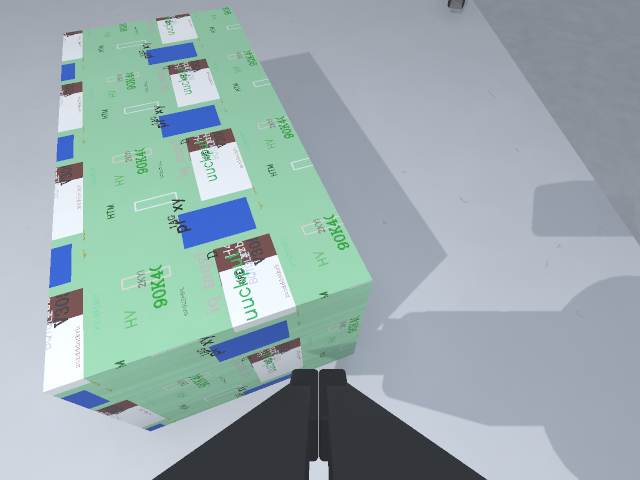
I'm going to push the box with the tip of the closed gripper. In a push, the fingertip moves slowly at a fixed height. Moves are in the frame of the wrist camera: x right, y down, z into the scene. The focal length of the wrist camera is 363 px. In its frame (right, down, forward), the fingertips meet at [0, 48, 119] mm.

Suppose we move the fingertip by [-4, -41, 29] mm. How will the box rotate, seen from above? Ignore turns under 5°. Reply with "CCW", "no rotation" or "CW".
CCW
